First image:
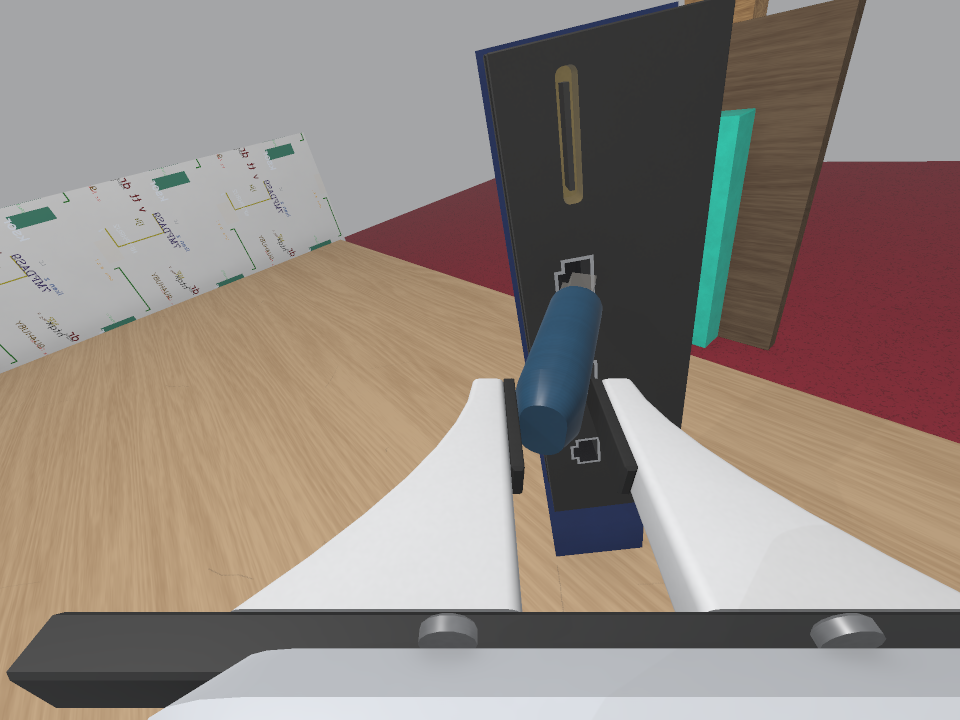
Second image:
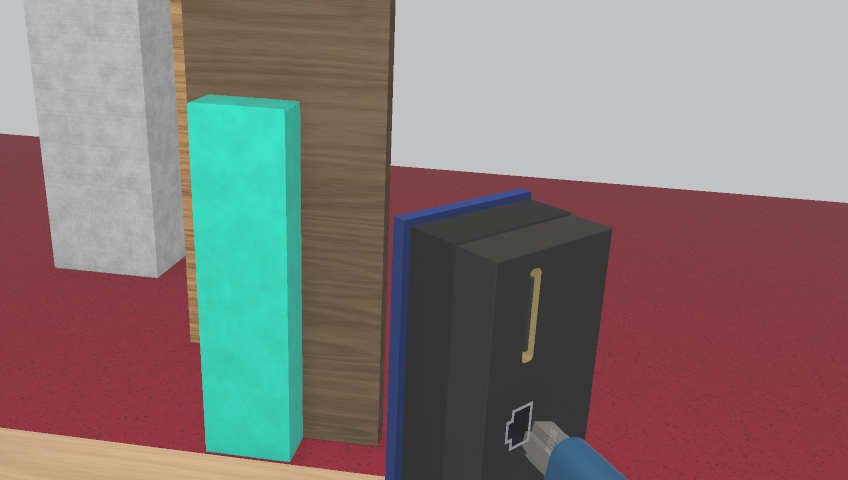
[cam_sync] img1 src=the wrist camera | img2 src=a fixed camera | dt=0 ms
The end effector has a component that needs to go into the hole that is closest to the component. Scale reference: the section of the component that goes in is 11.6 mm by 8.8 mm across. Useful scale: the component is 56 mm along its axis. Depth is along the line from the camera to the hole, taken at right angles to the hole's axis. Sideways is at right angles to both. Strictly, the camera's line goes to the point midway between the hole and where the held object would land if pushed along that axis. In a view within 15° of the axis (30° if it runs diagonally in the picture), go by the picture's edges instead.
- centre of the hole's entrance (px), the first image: (578, 280)
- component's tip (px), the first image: (581, 292)
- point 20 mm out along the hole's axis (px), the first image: (594, 312)
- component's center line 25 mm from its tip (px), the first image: (568, 339)
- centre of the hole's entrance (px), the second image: (520, 426)
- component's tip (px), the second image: (538, 438)
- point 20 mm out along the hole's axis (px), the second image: (571, 455)
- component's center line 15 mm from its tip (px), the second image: (564, 464)
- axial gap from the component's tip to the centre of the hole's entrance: 7.9 mm
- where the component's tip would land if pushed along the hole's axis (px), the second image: (519, 427)
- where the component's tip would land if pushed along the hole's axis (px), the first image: (575, 281)
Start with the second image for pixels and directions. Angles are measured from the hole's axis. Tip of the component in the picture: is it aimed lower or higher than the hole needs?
higher
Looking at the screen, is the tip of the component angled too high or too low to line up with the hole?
Too high
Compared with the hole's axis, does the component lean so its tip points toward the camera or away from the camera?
away
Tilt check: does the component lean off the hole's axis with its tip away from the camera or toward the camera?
away
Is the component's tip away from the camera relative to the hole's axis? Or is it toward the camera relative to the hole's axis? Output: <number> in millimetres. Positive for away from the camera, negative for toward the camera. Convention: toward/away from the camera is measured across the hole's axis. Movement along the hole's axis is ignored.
-0.5
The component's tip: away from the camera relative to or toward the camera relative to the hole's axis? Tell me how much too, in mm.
toward, 0.5 mm
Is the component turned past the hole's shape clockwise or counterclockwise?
clockwise
